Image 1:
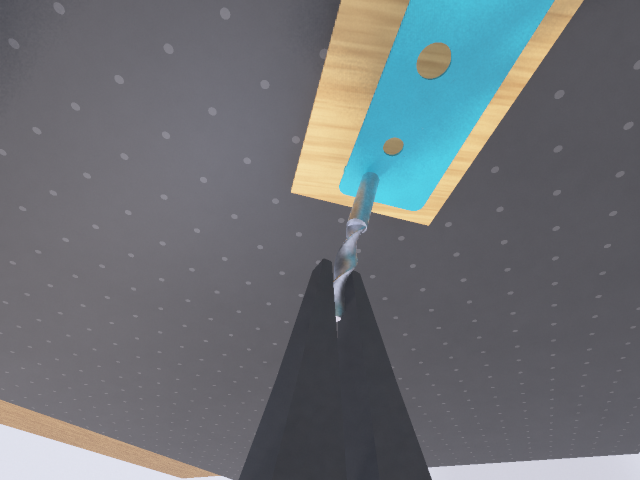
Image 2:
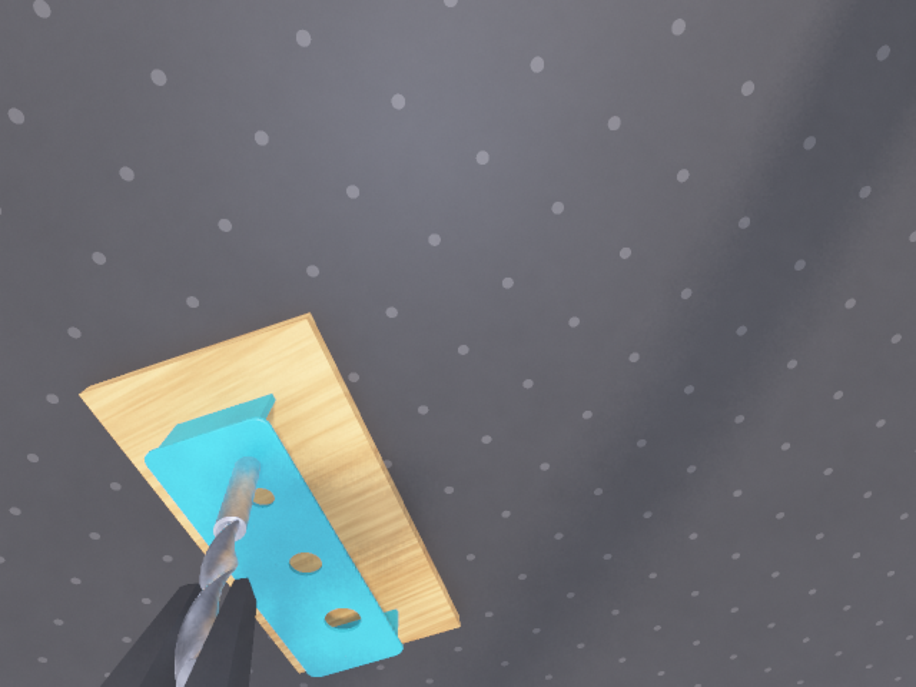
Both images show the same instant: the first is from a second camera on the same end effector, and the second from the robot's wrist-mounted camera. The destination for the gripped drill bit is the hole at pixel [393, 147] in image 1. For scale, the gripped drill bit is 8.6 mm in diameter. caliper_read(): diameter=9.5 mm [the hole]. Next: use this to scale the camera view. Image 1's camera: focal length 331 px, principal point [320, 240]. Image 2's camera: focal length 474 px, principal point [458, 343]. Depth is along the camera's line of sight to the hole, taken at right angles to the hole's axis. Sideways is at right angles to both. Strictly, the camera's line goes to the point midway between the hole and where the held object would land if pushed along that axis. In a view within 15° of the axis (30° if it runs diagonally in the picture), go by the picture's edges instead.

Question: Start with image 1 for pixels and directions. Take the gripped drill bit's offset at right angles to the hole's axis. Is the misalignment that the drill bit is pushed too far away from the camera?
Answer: Yes
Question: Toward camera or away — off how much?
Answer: 12 mm away from the camera.
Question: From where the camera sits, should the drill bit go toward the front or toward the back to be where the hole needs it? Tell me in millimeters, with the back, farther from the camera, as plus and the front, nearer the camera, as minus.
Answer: -12 mm
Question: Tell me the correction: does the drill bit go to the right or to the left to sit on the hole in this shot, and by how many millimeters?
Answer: To the right, 13 millimeters
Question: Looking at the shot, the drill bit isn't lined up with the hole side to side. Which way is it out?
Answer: Left
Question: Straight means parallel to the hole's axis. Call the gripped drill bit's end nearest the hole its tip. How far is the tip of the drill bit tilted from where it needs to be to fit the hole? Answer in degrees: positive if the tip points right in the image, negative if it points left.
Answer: +14°
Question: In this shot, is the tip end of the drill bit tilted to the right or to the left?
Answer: It's tilted to the right.
